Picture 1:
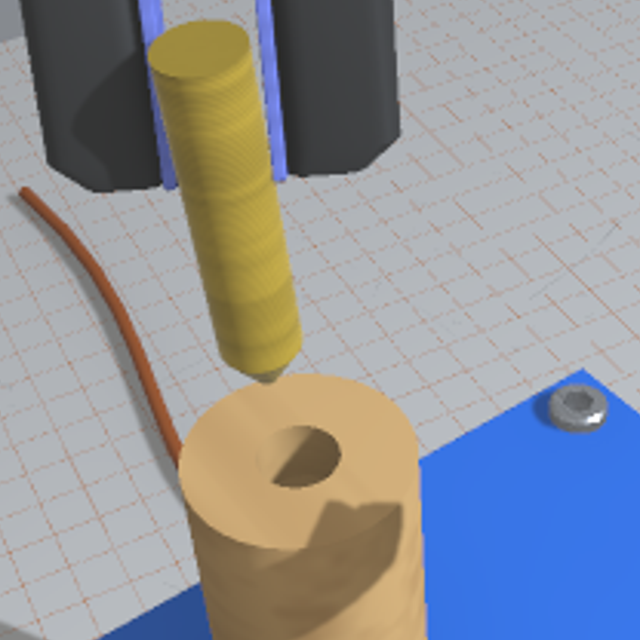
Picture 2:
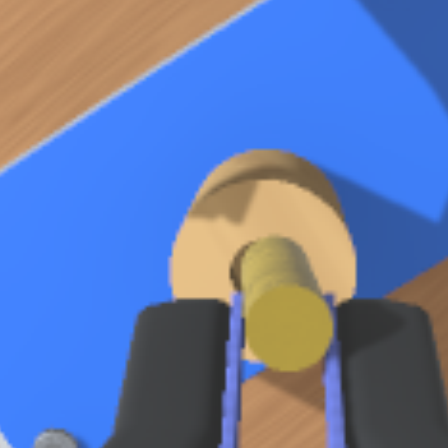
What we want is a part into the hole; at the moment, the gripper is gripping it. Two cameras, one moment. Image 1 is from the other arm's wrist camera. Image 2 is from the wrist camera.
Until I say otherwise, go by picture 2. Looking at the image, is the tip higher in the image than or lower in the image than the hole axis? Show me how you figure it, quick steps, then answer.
Tip at (273, 262), hole at (263, 272)
Gap along the axis ≈ 12.5 mm
Pushed straight in, it lands at (274, 238)
Its miss has a component of 33.5 px toward the top of the picture
Scale that way ≈ 9.26 px/mm
Offset = 33.5 / 9.26 = 3.6 mm
Final answer: higher
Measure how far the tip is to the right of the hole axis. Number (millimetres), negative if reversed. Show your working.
Tip at (273, 262), hole at (263, 272)
Gap along the axis ≈ 12.5 mm
Pushed straight in, it lands at (274, 238)
Its miss has a component of 11.6 px to the right
Scale that way ≈ 9.44 px/mm
Offset = 11.6 / 9.44 = 1.2 mm
Final answer: 1.2
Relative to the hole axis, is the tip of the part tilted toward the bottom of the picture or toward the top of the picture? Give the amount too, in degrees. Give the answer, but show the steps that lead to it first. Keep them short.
Tip at (273, 262)
20 mm back along its center line: (283, 303)
If it were straight, that would be at (271, 314)
The difference has a component of 10.9 px toward the top of the picture
At about 12.29 px/mm, that's 10.9 / 12.29 = 0.9 mm
Its back end leans asin(0.9 / 20) = 3° that way, so its tip points toward the bottom of the picture
Final answer: 3° down
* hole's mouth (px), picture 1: (298, 456)
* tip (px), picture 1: (268, 377)
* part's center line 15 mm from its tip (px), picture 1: (236, 226)
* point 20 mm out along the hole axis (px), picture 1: (274, 269)
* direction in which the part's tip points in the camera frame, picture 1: [0.12, 0.70, 0.70]
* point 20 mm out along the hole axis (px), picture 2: (259, 319)
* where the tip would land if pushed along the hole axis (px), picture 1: (283, 489)
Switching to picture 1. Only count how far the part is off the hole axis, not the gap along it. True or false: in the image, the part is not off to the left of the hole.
False
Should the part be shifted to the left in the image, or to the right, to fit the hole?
It should be shifted to the right.
